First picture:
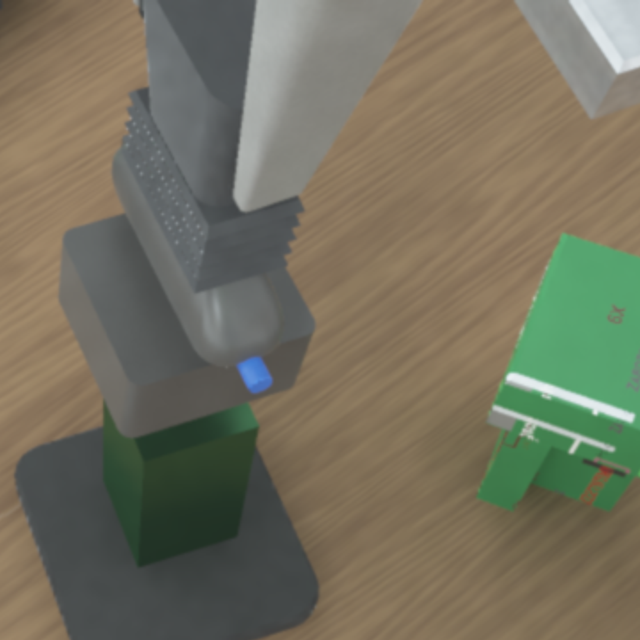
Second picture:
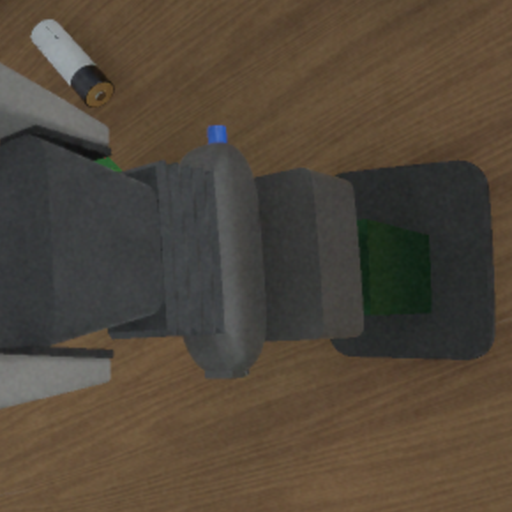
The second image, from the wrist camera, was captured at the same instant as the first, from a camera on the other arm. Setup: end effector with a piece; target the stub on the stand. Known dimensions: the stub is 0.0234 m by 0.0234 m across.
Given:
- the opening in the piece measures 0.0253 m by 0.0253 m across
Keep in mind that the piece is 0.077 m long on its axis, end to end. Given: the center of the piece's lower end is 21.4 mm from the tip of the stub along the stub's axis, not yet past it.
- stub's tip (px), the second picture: [326, 268]
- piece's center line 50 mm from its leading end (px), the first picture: [214, 152]
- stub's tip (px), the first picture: [179, 394]
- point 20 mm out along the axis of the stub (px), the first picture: [185, 337]
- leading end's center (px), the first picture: [174, 338]
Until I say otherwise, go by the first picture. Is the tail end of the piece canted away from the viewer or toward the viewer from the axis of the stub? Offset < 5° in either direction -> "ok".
ok
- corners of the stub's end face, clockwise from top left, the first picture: [102, 363], [214, 329], [259, 426], [143, 462]
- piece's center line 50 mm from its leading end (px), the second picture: [139, 252]
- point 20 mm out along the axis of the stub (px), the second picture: [289, 265]
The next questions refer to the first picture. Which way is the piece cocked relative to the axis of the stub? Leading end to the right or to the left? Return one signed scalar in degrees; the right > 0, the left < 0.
-4
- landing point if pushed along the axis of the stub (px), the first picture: [169, 398]
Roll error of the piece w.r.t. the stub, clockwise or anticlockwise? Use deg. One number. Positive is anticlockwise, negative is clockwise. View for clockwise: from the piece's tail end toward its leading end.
3
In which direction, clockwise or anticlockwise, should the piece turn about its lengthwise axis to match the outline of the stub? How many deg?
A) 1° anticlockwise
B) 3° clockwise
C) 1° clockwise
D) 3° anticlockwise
B
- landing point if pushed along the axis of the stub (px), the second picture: [334, 267]
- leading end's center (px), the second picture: [294, 264]
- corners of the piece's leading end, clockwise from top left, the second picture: [230, 201], [352, 178], [365, 336], [239, 341]
